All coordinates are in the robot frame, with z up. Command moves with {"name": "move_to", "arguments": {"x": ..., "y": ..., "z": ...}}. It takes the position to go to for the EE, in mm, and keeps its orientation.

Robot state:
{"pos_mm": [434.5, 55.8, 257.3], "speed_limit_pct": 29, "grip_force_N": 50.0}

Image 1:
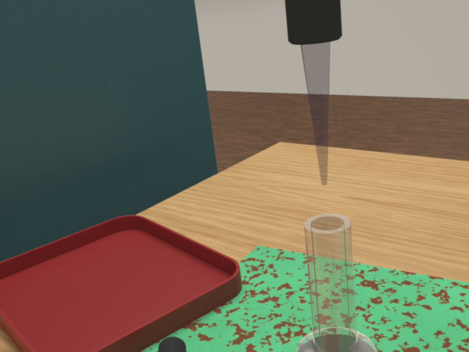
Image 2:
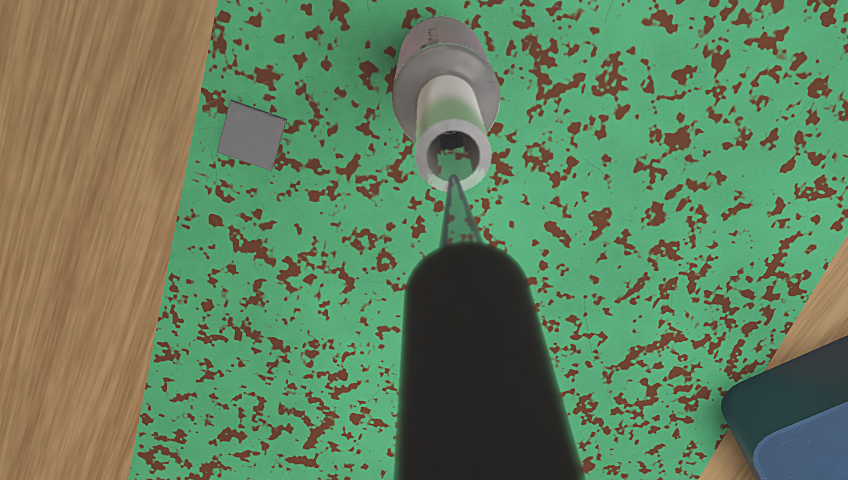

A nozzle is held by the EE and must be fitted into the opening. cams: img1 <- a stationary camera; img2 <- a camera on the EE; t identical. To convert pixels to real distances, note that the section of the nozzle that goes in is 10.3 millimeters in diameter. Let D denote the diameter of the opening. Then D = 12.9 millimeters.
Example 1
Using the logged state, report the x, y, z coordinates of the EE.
[434.5, 55.8, 257.3]
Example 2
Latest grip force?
50.0 N
